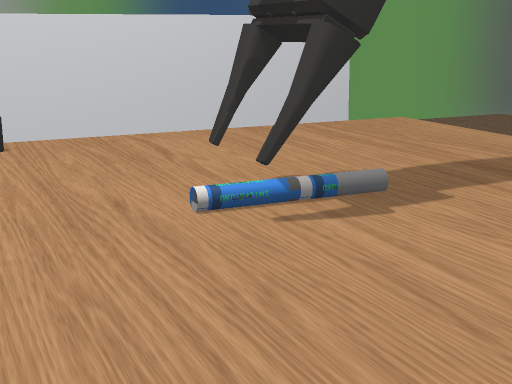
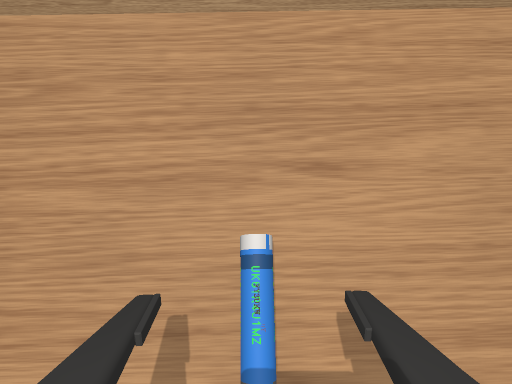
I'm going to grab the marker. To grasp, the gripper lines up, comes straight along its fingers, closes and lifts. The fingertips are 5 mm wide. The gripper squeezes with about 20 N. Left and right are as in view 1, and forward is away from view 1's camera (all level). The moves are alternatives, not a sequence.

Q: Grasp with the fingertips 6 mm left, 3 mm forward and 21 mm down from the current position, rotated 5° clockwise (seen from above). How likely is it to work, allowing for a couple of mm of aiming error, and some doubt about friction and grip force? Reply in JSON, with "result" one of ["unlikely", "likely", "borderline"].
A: {"result": "borderline"}

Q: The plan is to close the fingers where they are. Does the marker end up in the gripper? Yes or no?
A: No

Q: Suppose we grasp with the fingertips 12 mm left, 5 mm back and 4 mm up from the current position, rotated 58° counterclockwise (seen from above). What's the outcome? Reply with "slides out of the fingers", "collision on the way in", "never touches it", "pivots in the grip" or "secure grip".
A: never touches it

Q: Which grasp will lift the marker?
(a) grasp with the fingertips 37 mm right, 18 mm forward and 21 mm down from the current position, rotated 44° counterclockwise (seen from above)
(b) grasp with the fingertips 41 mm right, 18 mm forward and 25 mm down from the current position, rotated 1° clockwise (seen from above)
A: (b)

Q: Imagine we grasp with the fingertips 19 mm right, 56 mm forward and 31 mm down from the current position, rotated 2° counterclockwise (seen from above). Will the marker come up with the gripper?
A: No

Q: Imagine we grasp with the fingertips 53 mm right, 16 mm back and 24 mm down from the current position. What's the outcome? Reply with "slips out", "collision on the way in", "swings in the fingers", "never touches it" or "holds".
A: collision on the way in

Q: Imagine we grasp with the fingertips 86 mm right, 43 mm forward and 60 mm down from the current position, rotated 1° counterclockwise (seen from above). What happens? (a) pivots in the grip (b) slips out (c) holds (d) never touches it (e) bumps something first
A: e
